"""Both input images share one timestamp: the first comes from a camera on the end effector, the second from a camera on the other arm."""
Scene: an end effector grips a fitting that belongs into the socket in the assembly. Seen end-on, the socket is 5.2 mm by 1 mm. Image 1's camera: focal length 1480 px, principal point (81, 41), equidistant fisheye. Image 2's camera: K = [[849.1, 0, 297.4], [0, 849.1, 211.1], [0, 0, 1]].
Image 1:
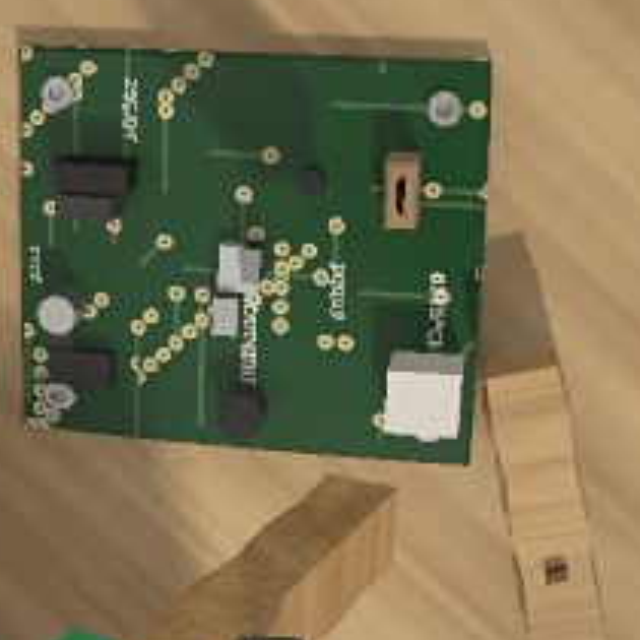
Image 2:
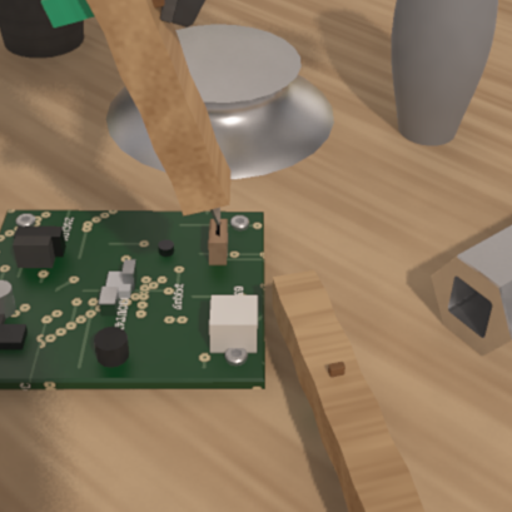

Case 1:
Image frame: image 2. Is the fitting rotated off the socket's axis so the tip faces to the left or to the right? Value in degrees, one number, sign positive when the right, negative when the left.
17
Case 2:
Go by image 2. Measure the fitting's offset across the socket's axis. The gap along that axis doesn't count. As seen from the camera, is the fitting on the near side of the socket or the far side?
near
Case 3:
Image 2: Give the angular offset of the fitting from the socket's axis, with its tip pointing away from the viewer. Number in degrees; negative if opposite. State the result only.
0
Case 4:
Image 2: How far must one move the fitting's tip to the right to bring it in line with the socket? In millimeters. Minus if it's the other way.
-0.1
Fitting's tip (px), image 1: (380, 500)
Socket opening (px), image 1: (400, 196)
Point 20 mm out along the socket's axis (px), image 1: (384, 238)
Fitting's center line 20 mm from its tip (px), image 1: (296, 580)
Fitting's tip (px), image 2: (218, 217)
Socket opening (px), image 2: (218, 229)
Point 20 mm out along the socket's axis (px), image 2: (216, 151)
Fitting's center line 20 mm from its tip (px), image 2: (177, 121)
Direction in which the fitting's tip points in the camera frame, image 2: [0.25, 0.74, 0.62]
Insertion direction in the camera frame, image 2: [-0.04, 0.78, 0.62]
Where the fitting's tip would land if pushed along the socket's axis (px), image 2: (220, 320)
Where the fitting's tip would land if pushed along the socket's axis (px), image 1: (402, 416)
